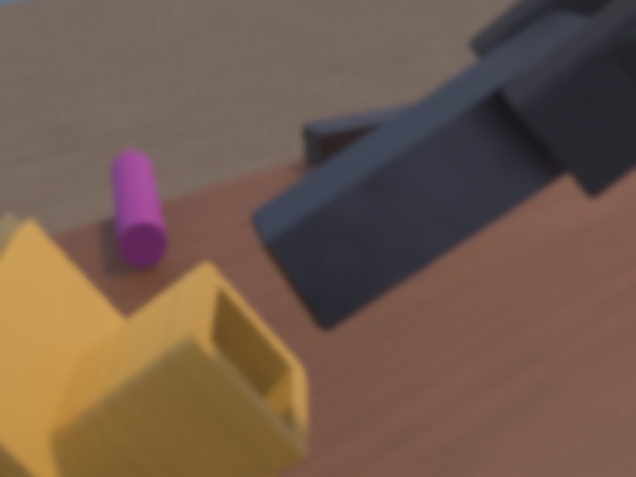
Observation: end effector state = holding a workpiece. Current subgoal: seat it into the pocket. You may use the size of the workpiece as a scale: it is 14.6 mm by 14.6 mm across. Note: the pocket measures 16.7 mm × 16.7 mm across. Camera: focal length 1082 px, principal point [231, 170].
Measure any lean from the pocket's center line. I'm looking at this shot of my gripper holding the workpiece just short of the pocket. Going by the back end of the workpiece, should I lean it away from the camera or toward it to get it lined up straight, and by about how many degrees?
Toward the camera, 12.5°
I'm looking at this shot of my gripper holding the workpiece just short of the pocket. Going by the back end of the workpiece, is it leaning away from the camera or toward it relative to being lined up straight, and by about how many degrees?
Away from the camera, 12.5°
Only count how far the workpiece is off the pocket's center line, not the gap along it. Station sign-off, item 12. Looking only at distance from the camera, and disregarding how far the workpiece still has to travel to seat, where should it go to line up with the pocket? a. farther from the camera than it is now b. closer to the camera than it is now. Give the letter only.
a
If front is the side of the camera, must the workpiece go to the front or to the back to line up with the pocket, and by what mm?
To the back, 2 mm.
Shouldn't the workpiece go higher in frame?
No
